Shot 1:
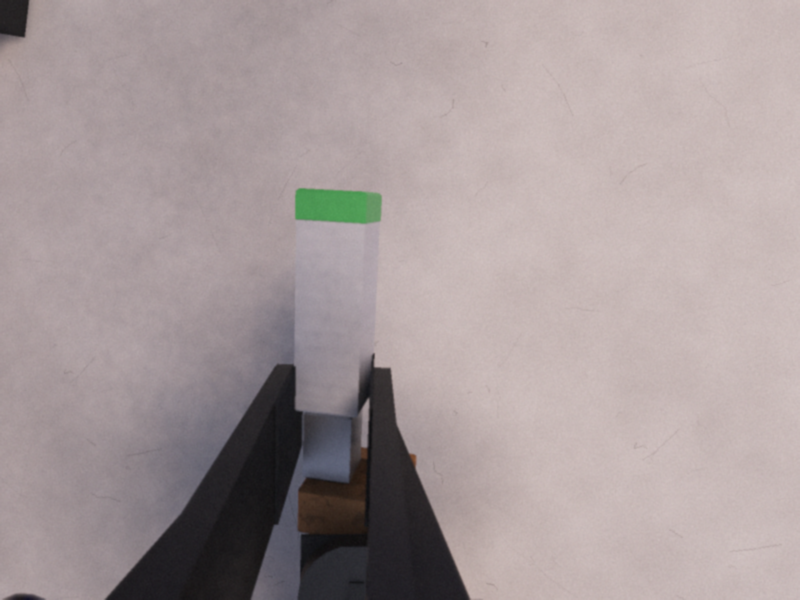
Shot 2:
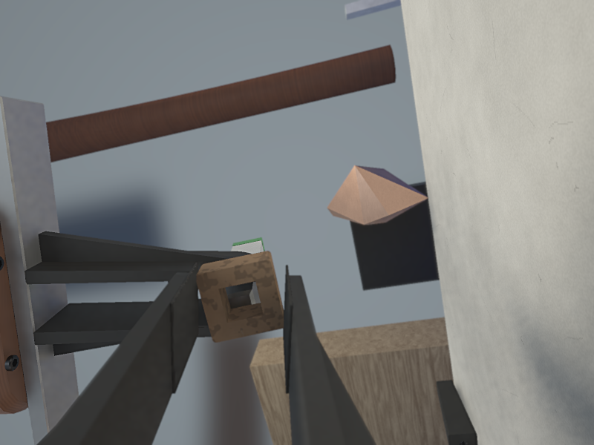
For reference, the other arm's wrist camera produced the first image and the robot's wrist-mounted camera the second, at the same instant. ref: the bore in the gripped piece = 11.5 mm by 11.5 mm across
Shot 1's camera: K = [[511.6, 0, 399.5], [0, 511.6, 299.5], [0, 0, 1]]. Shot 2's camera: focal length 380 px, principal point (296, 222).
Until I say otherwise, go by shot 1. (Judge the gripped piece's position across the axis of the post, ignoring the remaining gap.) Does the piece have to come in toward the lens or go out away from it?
in
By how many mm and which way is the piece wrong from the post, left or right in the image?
7 mm right
